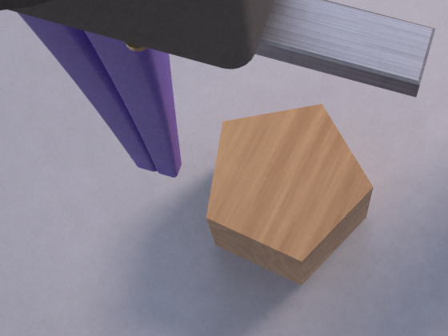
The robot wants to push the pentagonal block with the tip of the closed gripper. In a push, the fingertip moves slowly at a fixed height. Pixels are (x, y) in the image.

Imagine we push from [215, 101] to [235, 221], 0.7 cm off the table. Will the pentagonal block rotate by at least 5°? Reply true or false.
true
